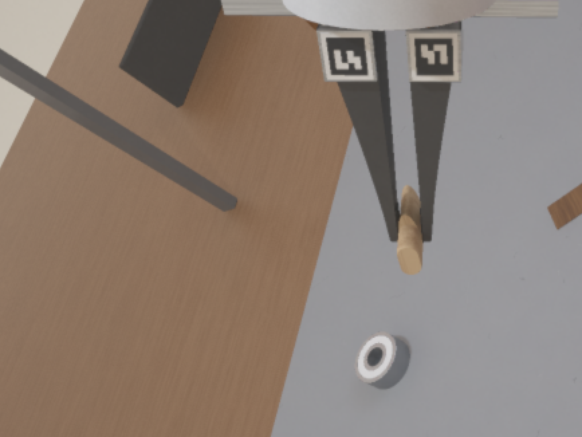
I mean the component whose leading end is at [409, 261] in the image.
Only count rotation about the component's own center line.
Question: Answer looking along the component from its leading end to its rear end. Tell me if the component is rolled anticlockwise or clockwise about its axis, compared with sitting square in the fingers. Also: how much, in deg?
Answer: Anticlockwise, 9°
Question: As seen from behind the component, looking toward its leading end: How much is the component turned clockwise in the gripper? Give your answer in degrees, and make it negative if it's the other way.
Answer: 9
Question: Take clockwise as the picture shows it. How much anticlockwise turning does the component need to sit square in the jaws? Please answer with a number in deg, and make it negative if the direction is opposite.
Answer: -9
